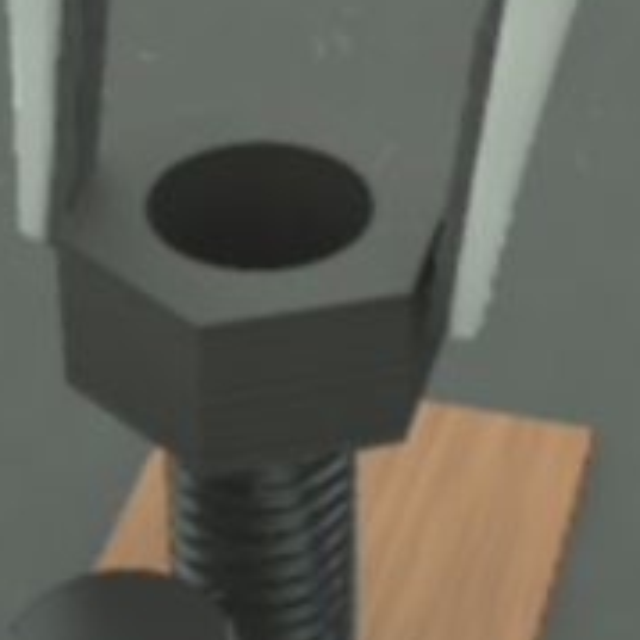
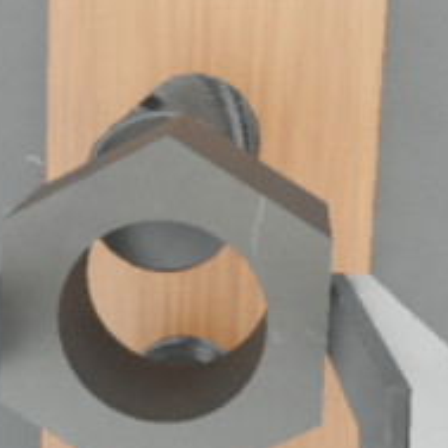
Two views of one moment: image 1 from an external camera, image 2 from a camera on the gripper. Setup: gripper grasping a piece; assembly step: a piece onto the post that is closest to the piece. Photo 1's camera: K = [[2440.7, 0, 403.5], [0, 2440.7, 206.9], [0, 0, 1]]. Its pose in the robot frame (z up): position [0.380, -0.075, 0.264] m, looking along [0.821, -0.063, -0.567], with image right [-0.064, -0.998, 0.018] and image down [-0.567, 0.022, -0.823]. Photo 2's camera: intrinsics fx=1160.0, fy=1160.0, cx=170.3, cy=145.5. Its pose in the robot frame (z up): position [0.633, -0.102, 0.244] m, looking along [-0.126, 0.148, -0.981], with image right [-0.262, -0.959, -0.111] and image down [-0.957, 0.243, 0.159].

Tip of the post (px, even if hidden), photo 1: [258, 349]
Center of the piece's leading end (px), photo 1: [261, 353]
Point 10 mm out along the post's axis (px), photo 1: [257, 281]
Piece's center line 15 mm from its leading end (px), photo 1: [260, 245]
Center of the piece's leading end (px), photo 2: [178, 275]
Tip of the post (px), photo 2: [163, 193]
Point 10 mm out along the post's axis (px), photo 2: [154, 209]
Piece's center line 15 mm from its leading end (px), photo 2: [166, 309]
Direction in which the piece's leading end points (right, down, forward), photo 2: [0.11, -0.16, 0.98]
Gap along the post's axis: 7 mm
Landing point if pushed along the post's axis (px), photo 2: [184, 261]
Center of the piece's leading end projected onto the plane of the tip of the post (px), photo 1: [262, 404]

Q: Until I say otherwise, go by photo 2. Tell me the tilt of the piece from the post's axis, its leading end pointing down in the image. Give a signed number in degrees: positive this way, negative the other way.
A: 0

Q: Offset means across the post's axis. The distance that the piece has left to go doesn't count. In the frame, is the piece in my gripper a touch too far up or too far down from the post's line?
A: down

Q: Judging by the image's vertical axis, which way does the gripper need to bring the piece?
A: Up
